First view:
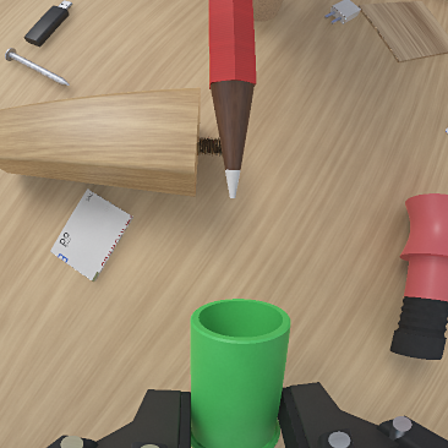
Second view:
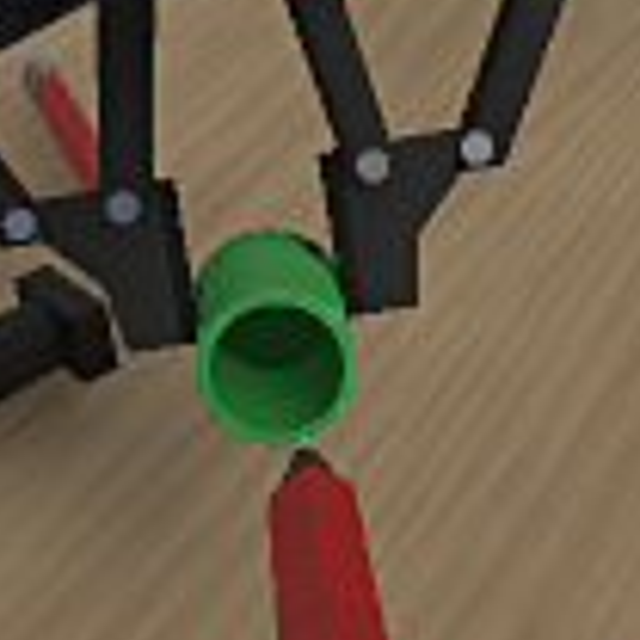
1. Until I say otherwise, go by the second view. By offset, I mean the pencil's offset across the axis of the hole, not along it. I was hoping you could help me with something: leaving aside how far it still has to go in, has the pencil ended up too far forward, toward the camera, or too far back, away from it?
back
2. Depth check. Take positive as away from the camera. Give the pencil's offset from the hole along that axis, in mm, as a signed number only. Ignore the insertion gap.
+2
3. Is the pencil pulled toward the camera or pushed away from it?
pushed
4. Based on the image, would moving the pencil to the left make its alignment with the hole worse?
No
